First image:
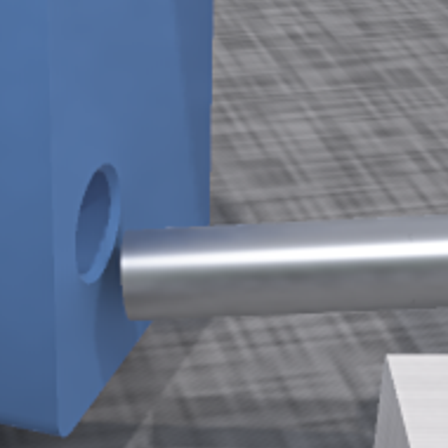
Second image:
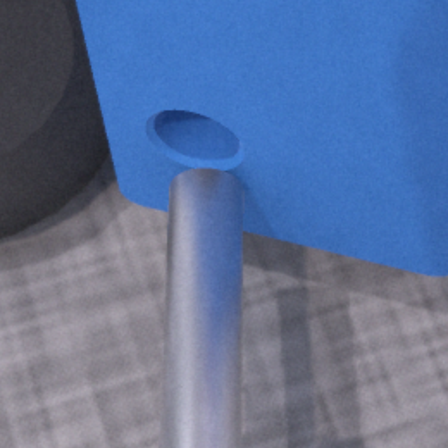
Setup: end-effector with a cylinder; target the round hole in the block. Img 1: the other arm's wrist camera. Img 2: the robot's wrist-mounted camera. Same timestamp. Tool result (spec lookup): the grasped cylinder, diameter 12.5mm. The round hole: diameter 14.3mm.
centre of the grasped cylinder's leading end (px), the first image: (128, 275)
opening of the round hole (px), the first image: (98, 223)
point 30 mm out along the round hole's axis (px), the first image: (313, 260)
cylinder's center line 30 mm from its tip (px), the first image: (347, 265)
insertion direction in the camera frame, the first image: [-0.94, -0.15, 0.32]
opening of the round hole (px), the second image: (194, 142)
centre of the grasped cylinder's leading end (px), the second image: (206, 191)
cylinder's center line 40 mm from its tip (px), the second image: (200, 410)
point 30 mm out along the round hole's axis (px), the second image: (142, 310)
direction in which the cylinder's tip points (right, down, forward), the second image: [0.00, -0.93, 0.38]
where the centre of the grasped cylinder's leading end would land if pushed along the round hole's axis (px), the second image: (211, 173)
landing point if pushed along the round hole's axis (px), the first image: (106, 271)

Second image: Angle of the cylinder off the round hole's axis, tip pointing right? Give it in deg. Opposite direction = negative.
-12.5

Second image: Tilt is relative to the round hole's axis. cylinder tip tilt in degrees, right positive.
-12.5

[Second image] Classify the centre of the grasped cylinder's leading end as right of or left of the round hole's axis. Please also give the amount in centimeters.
right, 0.41 cm

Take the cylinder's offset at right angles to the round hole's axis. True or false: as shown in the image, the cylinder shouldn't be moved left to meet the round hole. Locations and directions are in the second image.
False

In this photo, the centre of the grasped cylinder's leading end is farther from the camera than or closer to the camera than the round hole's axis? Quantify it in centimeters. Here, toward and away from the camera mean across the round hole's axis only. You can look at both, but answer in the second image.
farther, 0.81 cm

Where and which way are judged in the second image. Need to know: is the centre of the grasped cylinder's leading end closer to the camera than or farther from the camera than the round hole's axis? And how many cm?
farther, 0.81 cm

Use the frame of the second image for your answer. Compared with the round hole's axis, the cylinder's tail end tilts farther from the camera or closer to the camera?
closer

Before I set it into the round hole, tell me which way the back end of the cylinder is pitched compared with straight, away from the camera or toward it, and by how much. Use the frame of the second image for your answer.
Toward the camera by 9.2°

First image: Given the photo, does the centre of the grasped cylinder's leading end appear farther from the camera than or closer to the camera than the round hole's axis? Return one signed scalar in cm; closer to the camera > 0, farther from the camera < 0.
-0.66

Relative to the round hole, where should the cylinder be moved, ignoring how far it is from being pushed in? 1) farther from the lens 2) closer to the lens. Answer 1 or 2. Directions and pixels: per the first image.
2
